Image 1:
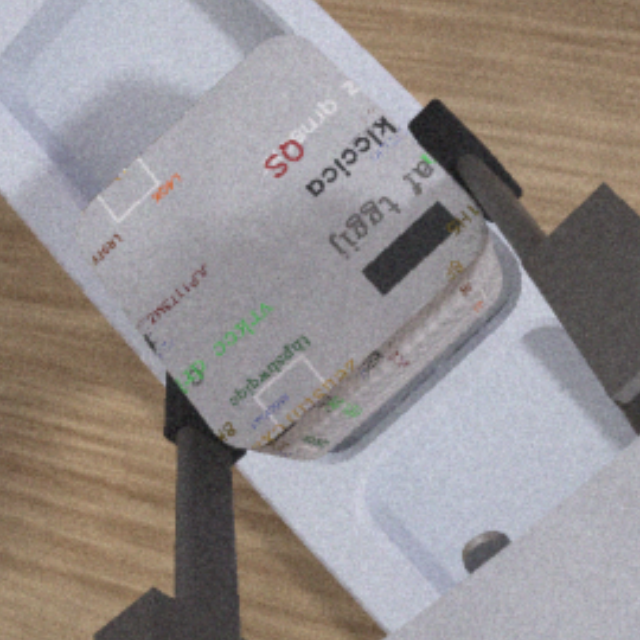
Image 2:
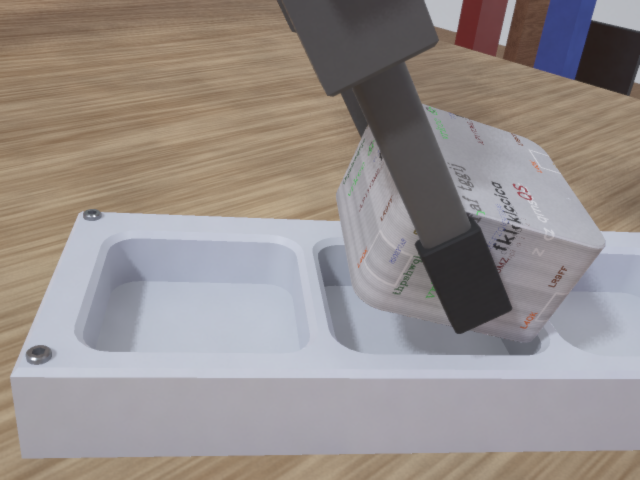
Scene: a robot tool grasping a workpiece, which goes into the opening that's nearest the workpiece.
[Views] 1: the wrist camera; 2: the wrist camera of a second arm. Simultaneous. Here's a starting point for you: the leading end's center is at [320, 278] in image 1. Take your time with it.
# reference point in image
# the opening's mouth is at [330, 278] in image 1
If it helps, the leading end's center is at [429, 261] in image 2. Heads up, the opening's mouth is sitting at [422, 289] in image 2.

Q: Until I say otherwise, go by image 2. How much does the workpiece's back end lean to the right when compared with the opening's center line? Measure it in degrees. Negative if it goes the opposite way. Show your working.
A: Leading end at [429, 261]
30 mm back along its center line: [477, 181]
If it were straight, that would be at [448, 170]
The difference has a component of 30.2 px to the right
At about 3.61 px/mm, that's 30.2 / 3.61 = 8.4 mm
Its back end leans asin(8.4 / 30) = 16° that way, so its leading end points to the left
Answer: 16
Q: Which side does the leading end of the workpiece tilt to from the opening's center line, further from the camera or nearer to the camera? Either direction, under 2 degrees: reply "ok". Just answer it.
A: further
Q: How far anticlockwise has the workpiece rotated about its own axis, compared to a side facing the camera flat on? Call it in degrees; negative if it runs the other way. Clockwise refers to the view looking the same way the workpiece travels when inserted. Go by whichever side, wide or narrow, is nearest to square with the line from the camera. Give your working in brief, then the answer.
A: Across its leading end, its midline runs from [342, 238] to [510, 282]
Square to the camera, that would run from [348, 213] to [514, 310]
So it's rolled about 30° anticlockwise
Answer: 30
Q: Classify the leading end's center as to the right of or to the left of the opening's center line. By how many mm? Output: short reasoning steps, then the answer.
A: Leading end at [429, 261], opening at [422, 289]
Gap along the axis ≈ 10.3 mm
Pushed straight in, it lands at [423, 289]
Its miss has a component of 1.5 px to the right
Scale that way ≈ 3.25 px/mm
Offset = 1.5 / 3.25 = 0.5 mm
Answer: right, 0.5 mm
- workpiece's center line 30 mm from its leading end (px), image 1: [275, 237]
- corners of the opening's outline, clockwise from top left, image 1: [333, 81], [530, 283], [324, 471], [146, 272]
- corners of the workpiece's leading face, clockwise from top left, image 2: [332, 185], [485, 228], [541, 348], [354, 305]
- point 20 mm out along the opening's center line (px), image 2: [433, 233]
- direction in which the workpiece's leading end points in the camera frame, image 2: [-0.36, 0.76, 0.54]
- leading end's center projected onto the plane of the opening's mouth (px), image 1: [329, 276]
